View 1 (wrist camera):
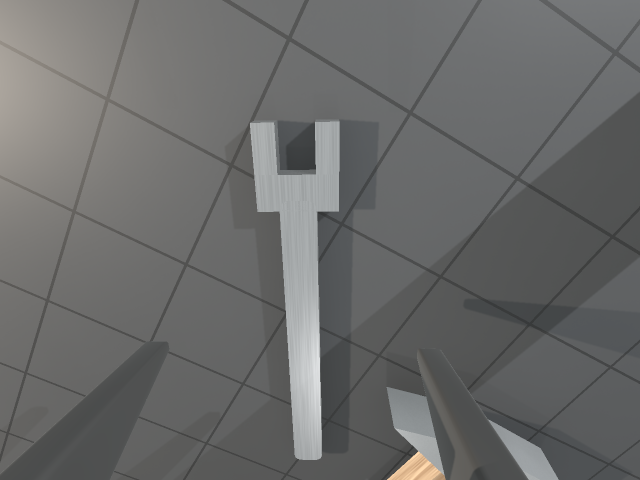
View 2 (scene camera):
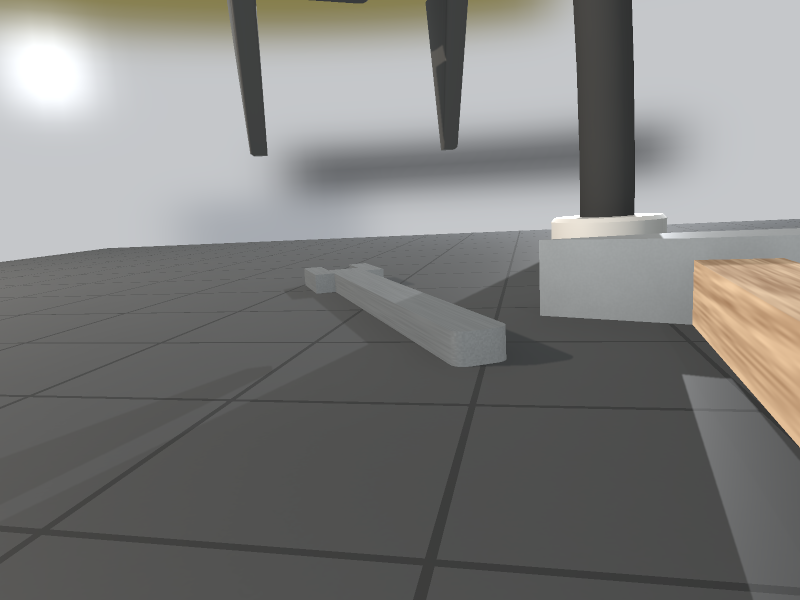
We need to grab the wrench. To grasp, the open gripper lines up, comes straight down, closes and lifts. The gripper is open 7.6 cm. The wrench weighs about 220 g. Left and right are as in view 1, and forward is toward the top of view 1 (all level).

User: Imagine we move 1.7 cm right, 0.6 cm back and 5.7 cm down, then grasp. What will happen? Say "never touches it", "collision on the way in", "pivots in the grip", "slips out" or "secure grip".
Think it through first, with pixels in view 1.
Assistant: Open fingertips: [258, 274] and [427, 278]
Their height above the table: 0.6 cm
Way in: clear.
The fingers overlap it by 0.3 cm from their tips.
Width at the pads: 1.5 cm
Once gripped, the pads press on it about 5° from head-on.
Weight: about 220 g
Center of mass: [302, 305], 1.7 cm horizontally from the middle of where it's gripped
The pads can hold that.
Answer: secure grip

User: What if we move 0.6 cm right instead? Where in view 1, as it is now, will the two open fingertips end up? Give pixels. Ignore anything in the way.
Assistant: [188, 346] and [437, 353]

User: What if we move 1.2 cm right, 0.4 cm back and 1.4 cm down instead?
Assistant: [220, 330] and [441, 336]

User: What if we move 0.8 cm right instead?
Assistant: [194, 346] and [443, 353]

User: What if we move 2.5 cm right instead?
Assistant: [248, 347] and [499, 354]

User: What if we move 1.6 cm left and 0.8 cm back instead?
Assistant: [123, 365] and [363, 372]

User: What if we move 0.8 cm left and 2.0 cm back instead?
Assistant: [153, 393] and [384, 400]

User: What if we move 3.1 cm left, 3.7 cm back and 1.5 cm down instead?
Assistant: [121, 397] and [317, 403]
